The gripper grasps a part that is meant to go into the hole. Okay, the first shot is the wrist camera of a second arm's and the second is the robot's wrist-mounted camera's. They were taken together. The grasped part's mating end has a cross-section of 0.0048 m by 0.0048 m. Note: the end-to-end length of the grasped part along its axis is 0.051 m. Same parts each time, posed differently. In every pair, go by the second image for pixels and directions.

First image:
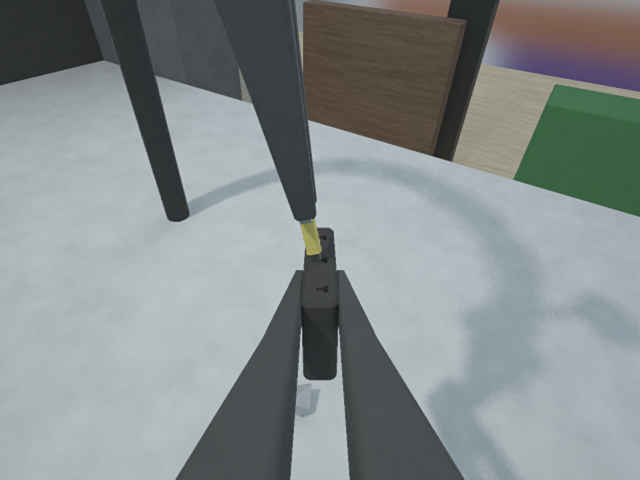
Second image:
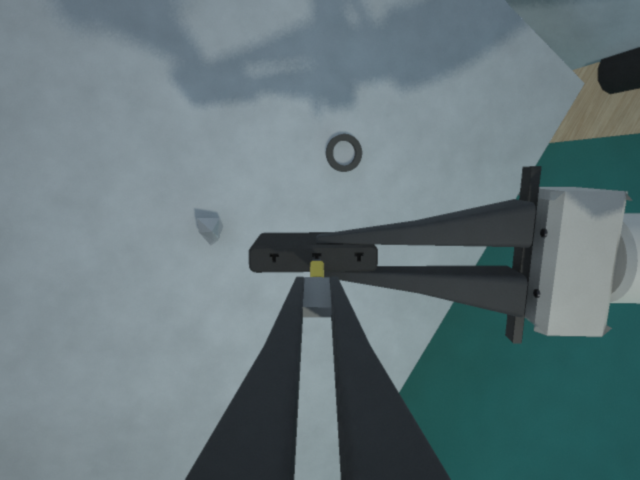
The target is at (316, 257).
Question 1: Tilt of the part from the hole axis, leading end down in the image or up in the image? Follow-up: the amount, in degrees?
11 degrees up

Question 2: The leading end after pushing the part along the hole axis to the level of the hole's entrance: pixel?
(316, 262)

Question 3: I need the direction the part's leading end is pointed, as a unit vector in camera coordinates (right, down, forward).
[-0.01, -0.38, 0.93]

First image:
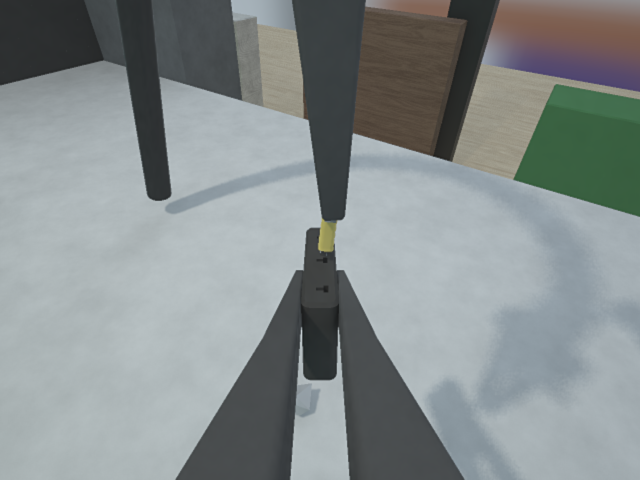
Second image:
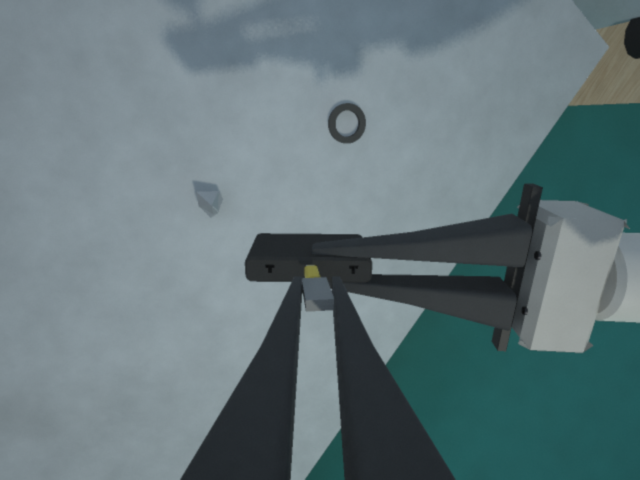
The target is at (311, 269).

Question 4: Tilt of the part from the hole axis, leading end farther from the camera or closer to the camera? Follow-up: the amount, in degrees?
6 degrees farther

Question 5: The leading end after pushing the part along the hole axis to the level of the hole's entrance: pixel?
(310, 267)

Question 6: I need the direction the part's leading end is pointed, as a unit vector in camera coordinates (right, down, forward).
[-0.11, -0.24, 0.96]

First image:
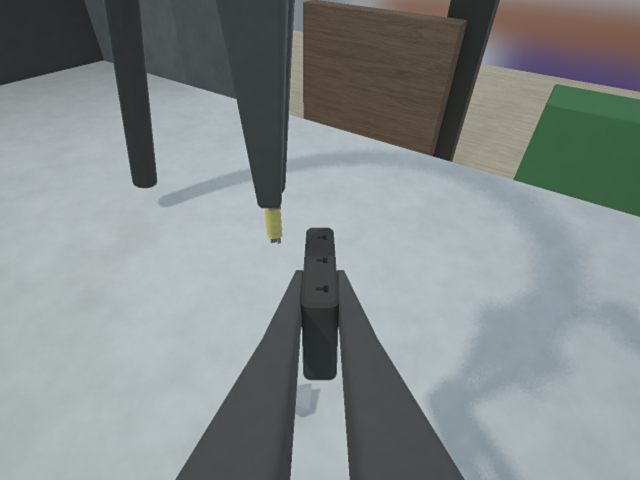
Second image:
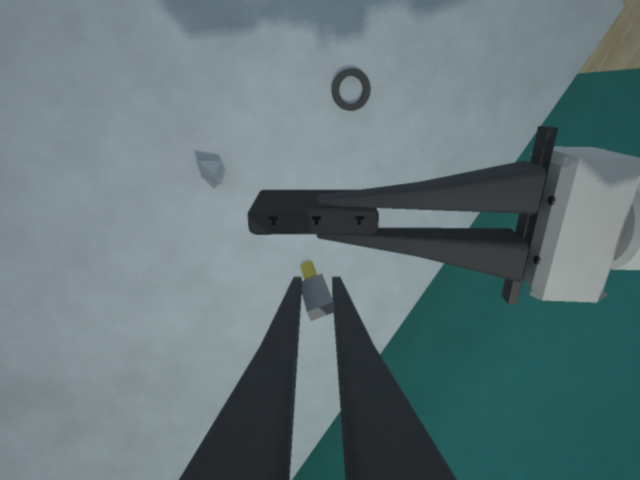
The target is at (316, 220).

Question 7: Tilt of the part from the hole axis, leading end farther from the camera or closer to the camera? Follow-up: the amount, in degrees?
1 degree farther

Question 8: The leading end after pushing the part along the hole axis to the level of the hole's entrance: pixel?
(306, 258)

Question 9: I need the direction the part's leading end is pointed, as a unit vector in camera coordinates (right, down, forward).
[-0.17, -0.36, 0.92]

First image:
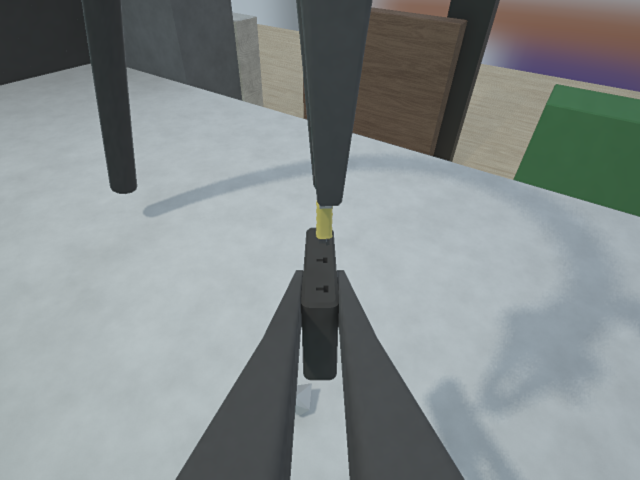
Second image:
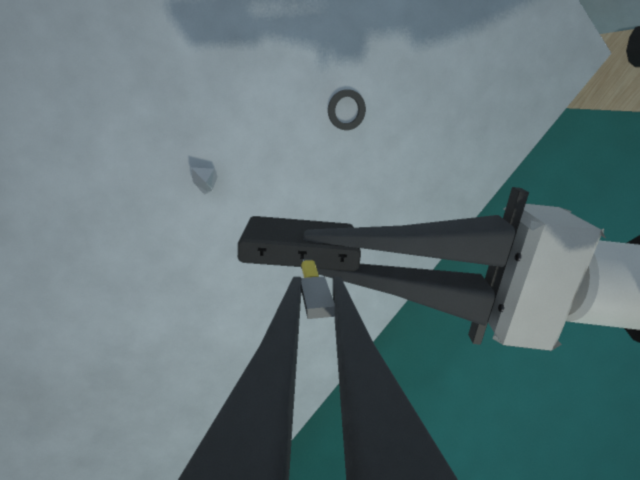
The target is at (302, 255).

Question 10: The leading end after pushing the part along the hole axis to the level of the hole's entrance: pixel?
(307, 254)

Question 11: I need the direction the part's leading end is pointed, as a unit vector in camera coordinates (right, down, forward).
[-0.16, -0.39, 0.91]

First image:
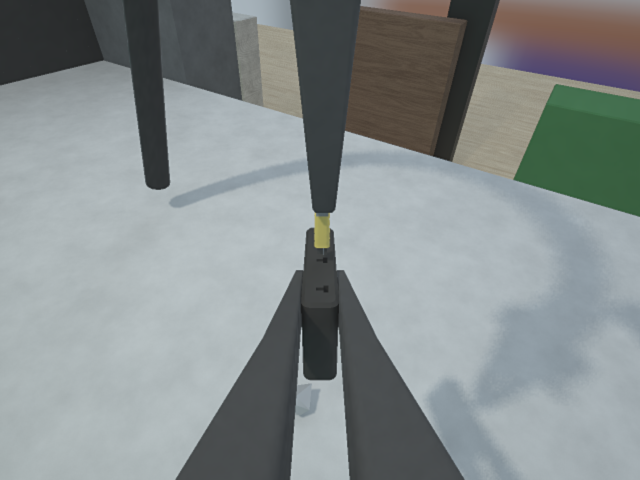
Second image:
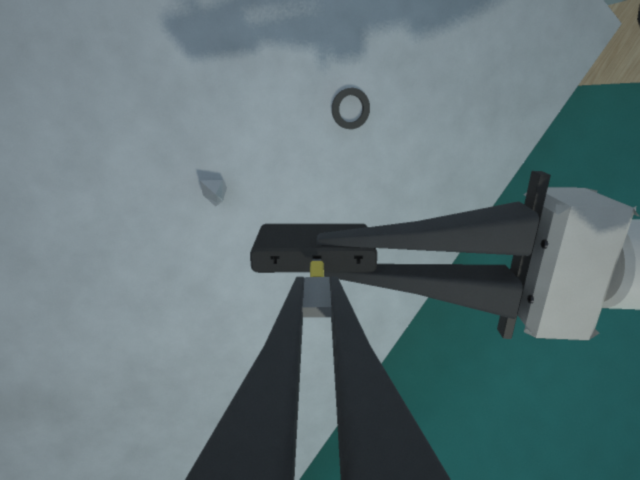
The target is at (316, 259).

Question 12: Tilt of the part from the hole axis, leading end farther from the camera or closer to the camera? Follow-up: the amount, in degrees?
0 degrees

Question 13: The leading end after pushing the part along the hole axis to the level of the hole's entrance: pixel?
(316, 259)

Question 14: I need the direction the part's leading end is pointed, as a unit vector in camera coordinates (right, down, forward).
[-0.01, -0.38, 0.93]

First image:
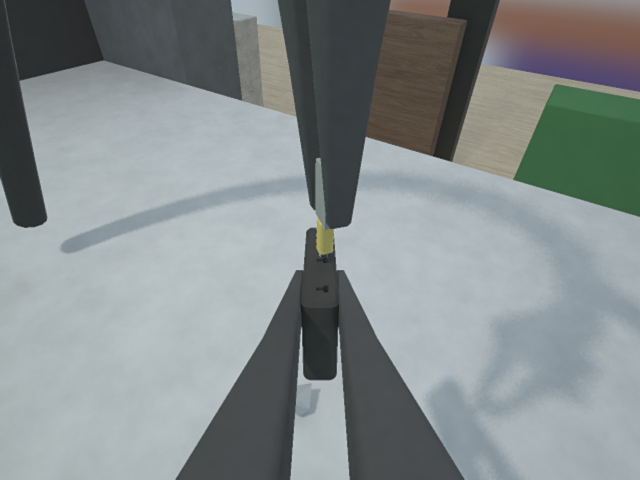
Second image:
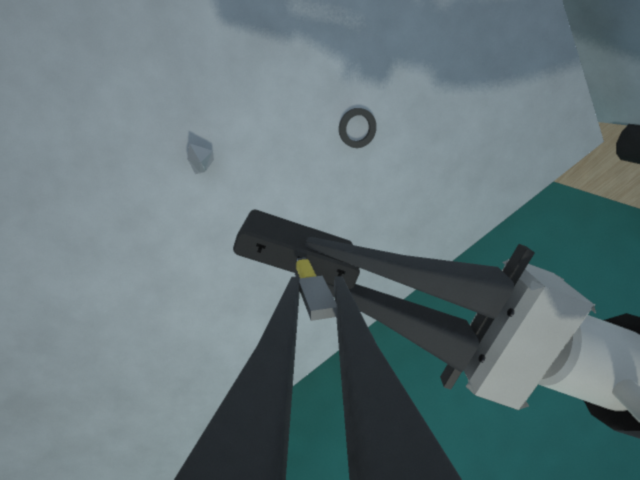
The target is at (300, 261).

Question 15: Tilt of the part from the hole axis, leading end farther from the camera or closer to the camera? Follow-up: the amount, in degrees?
3 degrees closer

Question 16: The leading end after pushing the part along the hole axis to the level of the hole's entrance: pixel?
(301, 259)

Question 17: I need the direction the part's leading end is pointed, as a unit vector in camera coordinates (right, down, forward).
[-0.25, -0.41, 0.88]
